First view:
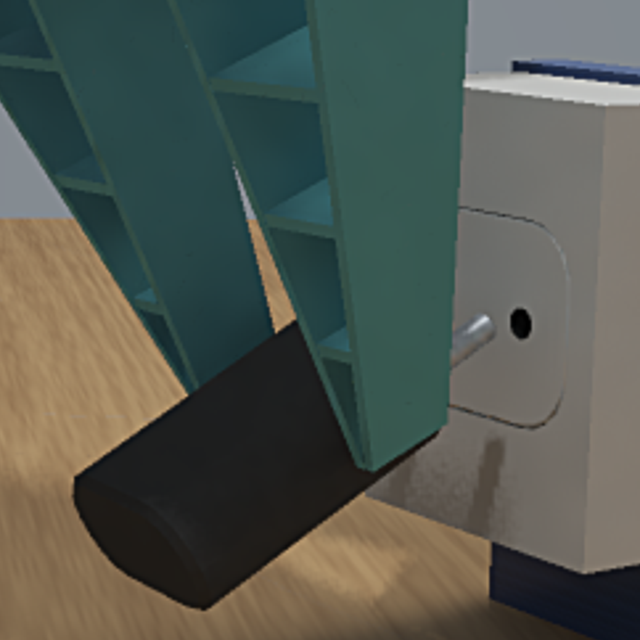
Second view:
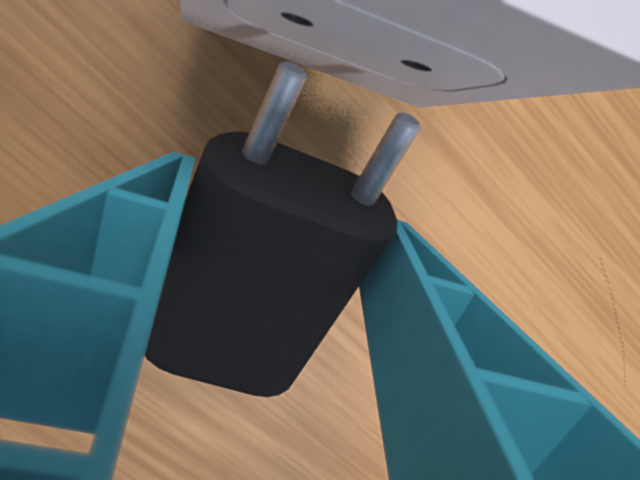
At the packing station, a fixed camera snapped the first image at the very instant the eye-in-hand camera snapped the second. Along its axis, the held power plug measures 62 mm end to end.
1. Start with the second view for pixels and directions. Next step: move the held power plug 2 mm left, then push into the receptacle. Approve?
Not yet. Swing the held power plug's back end 10 degrees right and 28 degrees to the near side, pivoting on its tip. Then make that move, and guide it straight in.
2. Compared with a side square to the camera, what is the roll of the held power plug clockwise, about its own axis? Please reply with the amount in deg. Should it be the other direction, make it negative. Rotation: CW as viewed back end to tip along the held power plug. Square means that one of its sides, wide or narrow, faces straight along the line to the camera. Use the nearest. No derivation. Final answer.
+14
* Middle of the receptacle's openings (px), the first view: (479, 313)
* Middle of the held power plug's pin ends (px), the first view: (449, 313)
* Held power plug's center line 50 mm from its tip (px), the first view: (197, 498)
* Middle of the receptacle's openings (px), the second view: (358, 43)
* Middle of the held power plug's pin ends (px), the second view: (354, 94)
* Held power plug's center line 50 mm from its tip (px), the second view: (237, 314)
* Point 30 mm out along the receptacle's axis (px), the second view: (298, 238)
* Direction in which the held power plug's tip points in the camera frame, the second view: [0.42, -0.71, -0.56]
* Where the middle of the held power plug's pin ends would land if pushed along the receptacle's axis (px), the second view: (369, 46)
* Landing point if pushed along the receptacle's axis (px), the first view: (485, 309)
